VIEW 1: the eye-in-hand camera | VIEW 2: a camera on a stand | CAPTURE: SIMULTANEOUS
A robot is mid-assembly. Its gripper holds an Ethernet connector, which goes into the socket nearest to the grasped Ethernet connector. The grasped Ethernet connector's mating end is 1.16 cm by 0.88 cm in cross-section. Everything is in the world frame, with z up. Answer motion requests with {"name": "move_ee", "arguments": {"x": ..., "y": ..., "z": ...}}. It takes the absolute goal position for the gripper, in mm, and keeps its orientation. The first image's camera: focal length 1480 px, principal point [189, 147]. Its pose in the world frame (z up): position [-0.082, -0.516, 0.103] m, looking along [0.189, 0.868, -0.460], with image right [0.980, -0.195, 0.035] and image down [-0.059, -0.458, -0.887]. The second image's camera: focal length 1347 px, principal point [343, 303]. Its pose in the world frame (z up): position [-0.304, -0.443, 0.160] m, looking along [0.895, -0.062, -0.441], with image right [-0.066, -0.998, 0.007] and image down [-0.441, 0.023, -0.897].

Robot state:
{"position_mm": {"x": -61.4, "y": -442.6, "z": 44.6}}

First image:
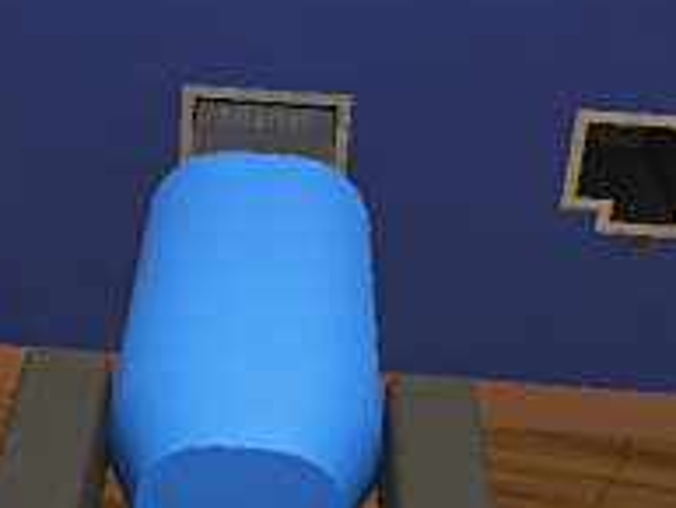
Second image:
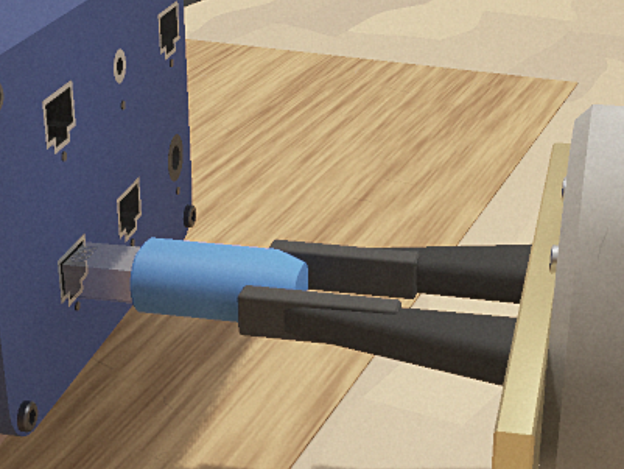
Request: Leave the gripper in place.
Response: {"name": "move_ee", "arguments": {"x": -61.4, "y": -442.6, "z": 44.6}}

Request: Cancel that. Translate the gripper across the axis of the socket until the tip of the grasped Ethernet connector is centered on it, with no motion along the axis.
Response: {"name": "move_ee", "arguments": {"x": -61.4, "y": -442.6, "z": 44.5}}
